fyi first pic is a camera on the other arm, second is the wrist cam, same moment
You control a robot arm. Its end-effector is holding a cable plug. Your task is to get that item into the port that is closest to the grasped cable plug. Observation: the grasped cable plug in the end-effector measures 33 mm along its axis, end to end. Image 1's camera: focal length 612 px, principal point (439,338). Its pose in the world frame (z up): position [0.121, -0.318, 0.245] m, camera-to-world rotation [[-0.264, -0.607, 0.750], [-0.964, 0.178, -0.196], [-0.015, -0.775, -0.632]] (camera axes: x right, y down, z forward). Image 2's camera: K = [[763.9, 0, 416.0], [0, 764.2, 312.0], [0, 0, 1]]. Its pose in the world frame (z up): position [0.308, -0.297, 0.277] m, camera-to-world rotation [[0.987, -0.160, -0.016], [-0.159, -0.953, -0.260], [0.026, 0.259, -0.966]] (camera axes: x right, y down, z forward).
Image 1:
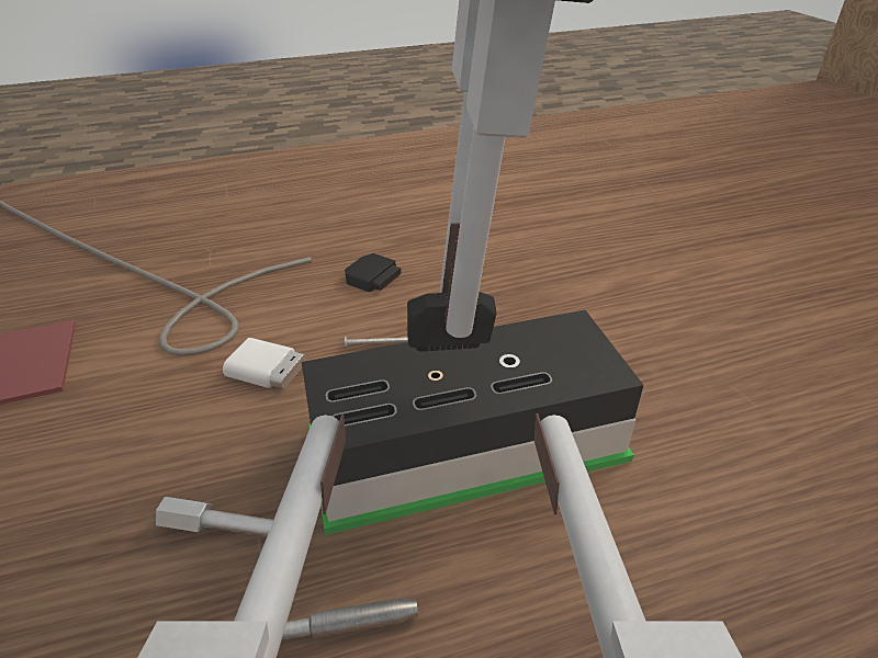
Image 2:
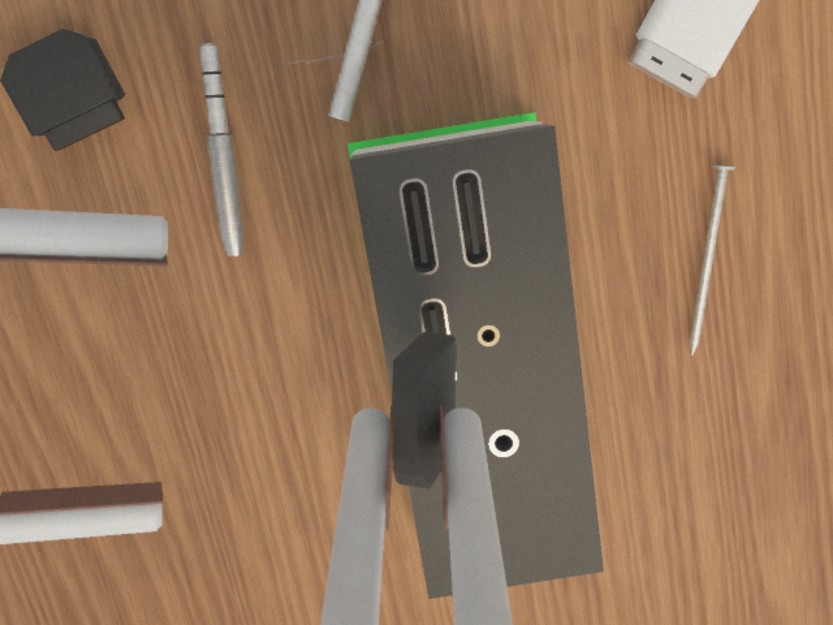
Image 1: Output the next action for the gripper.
Swing the cable plug's rear end 3.7° left and 19.8° farther from the camera, pivoting on its leading end. Turn it 9.1° counterclockwise, as seen from its rear end. Shift the cable plug 1 mm left. Then push it straight in.
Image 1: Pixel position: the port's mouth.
(444,398)
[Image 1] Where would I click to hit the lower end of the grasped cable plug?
(447,343)
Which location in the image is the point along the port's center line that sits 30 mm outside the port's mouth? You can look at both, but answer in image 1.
(444,347)
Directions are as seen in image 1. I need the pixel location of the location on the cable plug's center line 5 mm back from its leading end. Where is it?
(448,337)
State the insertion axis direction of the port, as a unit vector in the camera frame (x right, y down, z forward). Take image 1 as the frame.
[0.01, 0.77, 0.63]
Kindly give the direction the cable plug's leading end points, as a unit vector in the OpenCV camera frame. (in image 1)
[-0.05, 0.51, 0.86]
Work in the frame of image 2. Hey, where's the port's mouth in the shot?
(437,344)
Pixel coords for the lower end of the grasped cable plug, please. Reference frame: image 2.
(445,383)
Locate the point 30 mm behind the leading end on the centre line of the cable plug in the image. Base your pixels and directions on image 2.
(408,429)
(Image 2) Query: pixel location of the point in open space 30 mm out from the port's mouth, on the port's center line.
(443,376)
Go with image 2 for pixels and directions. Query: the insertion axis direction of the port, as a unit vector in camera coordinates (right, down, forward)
[-0.03, -0.26, 0.97]
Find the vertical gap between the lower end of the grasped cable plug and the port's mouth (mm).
31 mm
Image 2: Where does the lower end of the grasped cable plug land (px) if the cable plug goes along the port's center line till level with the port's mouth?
(438,348)
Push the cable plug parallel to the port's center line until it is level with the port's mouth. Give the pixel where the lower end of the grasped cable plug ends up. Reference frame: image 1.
(448,397)
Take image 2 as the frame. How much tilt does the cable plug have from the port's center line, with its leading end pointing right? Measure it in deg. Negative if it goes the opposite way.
+20.1
